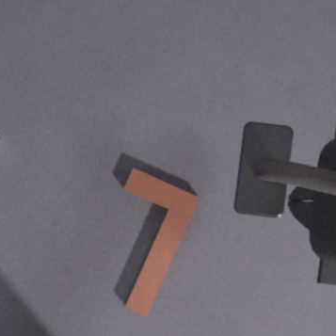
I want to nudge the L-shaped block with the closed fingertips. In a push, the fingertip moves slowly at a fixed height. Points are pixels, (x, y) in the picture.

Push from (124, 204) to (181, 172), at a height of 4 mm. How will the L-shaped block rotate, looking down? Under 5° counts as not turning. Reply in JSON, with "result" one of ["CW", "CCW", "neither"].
{"result": "CW"}
